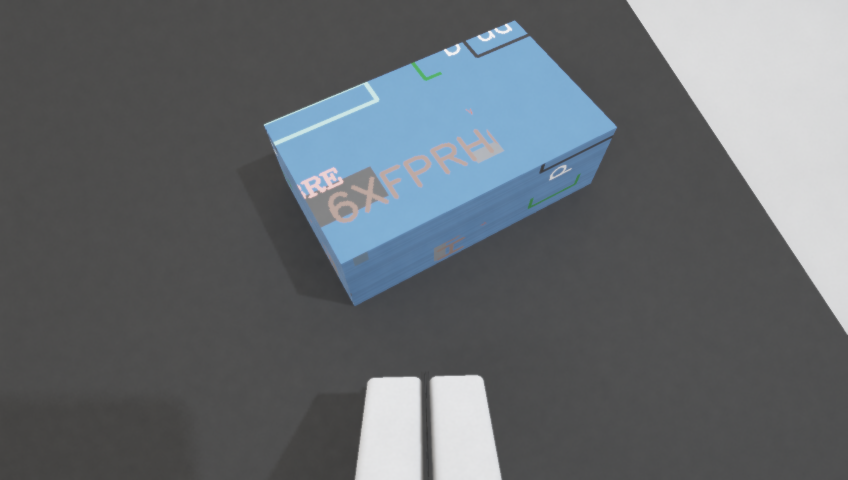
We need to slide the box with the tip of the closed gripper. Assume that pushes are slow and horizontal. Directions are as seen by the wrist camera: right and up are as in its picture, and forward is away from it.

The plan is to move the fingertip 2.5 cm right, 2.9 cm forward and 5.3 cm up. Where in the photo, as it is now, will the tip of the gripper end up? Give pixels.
(522, 161)

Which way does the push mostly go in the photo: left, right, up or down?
up

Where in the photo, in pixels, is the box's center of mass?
(438, 156)

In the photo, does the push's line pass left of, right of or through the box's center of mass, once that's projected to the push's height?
Right of it

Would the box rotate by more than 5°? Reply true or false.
true
